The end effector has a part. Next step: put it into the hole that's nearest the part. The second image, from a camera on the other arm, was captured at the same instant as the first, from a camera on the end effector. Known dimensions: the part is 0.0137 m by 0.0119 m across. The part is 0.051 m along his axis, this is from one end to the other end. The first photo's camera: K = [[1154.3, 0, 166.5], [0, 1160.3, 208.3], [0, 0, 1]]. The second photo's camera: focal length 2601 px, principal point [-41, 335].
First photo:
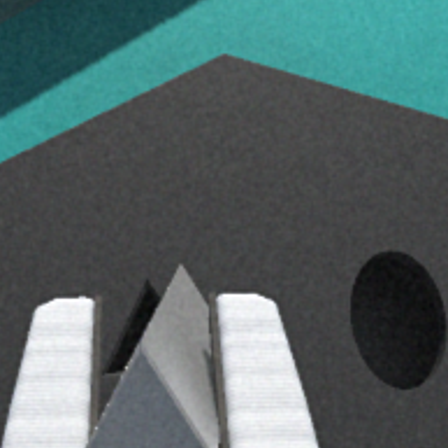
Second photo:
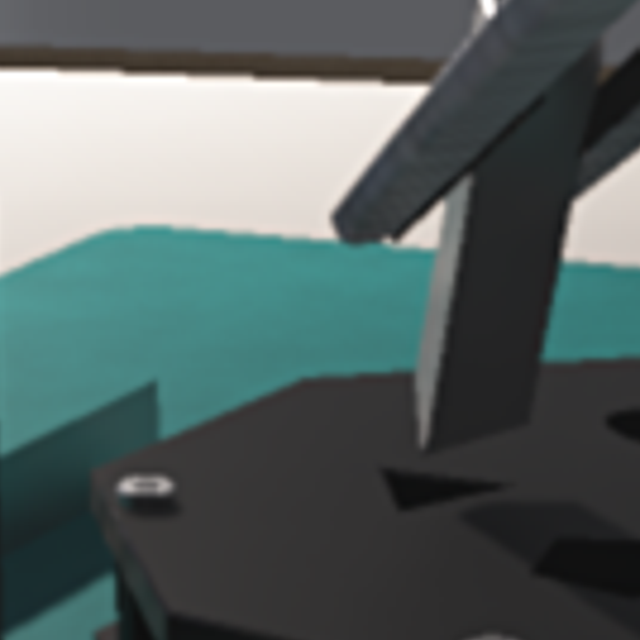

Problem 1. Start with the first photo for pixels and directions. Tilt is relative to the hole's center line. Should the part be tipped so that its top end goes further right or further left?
right
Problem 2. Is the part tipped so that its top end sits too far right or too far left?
left
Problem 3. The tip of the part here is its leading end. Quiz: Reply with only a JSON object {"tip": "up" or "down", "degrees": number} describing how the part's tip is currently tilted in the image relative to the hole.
{"tip": "up", "degrees": 21.7}
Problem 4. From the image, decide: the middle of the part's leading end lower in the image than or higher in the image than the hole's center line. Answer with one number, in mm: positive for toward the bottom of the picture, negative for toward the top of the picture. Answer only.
-2.1
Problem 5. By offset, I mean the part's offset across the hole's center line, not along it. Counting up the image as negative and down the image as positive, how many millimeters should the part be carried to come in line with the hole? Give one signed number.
+2.1 mm
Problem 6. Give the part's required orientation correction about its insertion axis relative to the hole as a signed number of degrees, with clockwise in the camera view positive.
-3.6°
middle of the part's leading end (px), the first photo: [183, 318]
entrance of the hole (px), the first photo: [152, 340]
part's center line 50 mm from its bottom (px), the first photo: [145, 419]
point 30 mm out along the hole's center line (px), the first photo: [151, 300]
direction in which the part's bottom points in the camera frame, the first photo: [0.09, -0.10, 0.99]
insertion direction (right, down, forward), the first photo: [-0.01, 0.27, 0.96]
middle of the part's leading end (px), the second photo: [455, 421]
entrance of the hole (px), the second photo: [430, 488]
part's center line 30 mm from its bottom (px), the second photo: [496, 192]
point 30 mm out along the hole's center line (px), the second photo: [434, 216]
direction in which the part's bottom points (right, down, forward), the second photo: [-0.03, 0.80, 0.60]
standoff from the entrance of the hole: 6.2 mm
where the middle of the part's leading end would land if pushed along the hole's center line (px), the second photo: [454, 476]
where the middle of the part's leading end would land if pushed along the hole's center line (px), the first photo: [182, 326]
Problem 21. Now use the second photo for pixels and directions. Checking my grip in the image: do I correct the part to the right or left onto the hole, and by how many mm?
Left, 2.5 mm
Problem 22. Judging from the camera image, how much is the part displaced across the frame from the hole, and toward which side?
2.5 mm toward the right
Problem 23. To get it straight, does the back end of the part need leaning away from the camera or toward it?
Away from the camera
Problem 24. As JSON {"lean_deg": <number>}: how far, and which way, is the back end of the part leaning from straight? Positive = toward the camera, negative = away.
{"lean_deg": 21.4}
